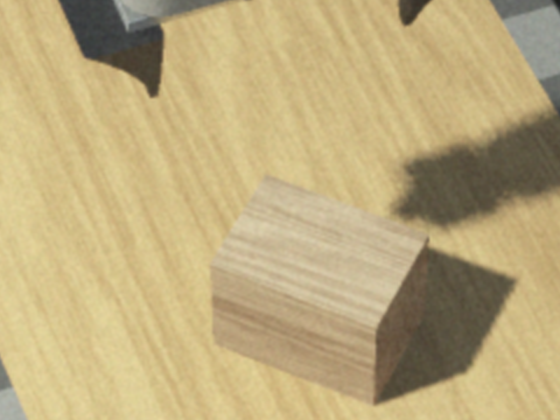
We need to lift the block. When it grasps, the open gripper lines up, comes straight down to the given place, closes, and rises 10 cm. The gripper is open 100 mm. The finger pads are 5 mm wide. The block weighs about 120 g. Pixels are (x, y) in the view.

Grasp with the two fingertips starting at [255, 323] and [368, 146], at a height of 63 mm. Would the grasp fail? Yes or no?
Yes
